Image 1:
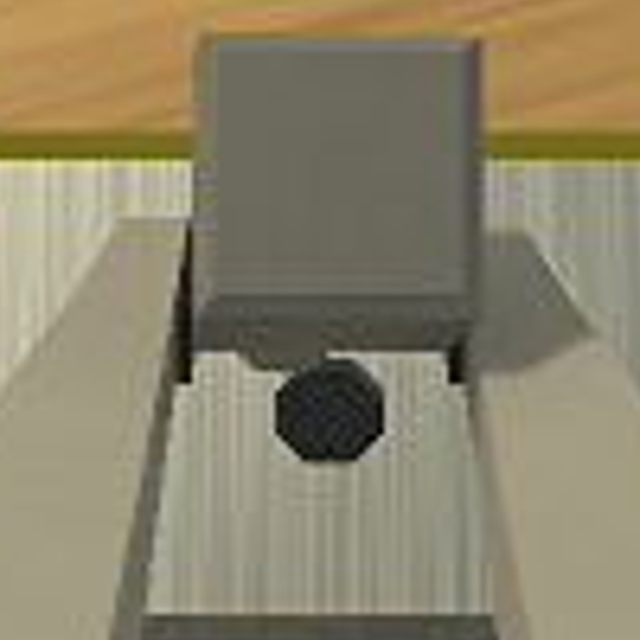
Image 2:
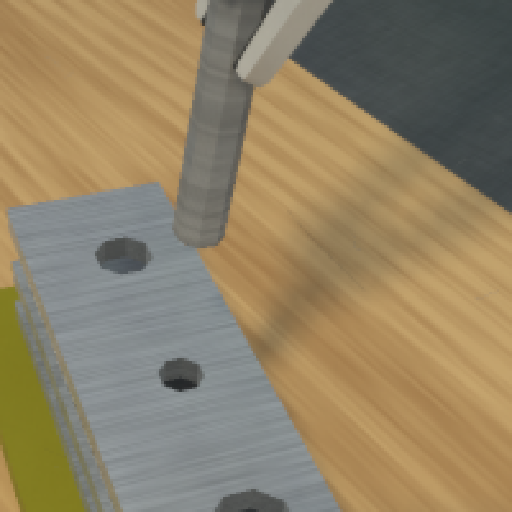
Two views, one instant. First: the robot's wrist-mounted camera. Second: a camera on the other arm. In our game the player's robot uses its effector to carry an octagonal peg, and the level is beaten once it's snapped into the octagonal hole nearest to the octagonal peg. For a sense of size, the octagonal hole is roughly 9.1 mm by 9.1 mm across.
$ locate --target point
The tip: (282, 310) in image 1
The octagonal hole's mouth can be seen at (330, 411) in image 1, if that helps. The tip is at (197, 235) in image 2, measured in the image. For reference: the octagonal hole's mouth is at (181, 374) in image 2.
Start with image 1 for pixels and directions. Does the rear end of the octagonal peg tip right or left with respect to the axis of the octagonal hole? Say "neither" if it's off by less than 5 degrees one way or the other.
neither
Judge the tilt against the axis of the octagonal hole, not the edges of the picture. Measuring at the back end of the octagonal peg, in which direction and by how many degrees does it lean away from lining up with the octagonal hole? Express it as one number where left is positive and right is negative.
-3.0°
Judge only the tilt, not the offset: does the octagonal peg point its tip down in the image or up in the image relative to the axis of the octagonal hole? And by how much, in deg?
7.2 degrees up
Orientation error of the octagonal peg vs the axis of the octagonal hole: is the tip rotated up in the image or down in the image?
up
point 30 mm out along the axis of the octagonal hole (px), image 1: (331, 336)
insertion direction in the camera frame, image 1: [0.00, 0.28, 0.96]
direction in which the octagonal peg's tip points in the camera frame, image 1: [-0.05, 0.16, 0.99]
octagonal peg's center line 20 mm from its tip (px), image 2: (215, 136)
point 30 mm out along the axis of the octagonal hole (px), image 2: (187, 264)
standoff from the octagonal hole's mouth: 39.6 mm
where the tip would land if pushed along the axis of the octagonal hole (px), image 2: (187, 386)
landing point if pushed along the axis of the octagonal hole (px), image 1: (288, 413)
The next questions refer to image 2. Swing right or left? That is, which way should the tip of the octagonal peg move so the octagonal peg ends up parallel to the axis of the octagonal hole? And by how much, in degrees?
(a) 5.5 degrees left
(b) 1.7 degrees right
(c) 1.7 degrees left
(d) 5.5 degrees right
d
